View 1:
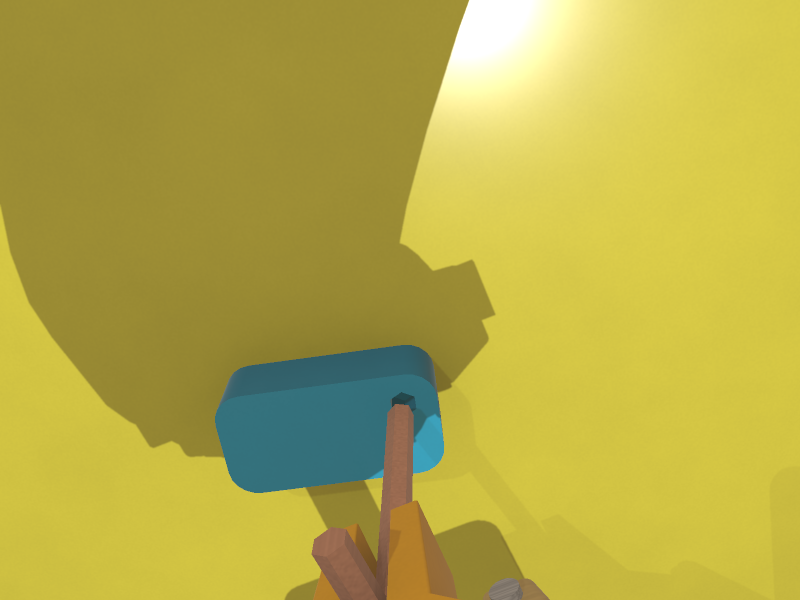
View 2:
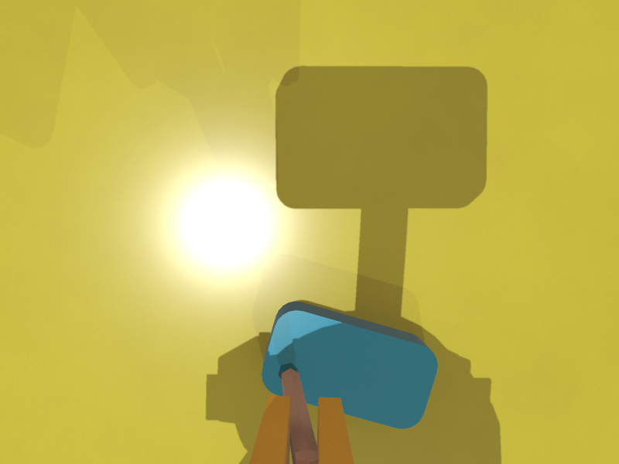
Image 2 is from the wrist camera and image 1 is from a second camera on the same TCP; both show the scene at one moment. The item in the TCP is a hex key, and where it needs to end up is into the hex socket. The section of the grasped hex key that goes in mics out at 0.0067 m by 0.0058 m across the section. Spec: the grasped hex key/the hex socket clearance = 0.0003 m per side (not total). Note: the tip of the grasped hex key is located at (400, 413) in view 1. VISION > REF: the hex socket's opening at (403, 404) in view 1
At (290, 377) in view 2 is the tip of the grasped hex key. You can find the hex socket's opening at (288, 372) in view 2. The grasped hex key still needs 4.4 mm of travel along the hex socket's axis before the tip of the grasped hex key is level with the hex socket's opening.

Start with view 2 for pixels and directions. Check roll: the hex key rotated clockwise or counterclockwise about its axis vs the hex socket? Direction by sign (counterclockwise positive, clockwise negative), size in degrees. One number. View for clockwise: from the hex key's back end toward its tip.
15
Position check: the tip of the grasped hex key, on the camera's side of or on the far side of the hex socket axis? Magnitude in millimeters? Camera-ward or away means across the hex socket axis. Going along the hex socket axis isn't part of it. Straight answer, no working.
0.3 mm to the far side
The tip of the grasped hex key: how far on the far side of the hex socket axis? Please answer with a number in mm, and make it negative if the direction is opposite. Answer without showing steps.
0.3
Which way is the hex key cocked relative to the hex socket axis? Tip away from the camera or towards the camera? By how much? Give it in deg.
1° away
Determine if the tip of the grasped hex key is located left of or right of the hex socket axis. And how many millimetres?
0.6 mm right
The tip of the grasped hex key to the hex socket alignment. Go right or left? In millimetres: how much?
0.6 mm left
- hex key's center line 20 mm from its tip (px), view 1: (398, 461)
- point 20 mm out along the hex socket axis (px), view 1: (404, 448)
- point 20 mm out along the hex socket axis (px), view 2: (288, 392)
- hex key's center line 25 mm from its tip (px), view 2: (294, 402)
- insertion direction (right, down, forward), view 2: [-0.04, -0.07, 1.00]
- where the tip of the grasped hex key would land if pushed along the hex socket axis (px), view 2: (290, 373)
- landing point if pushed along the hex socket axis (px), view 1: (400, 404)
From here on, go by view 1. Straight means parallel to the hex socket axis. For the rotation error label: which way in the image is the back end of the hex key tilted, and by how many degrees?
Left, 2°
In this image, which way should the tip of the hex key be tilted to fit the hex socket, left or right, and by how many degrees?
Left, 2 degrees
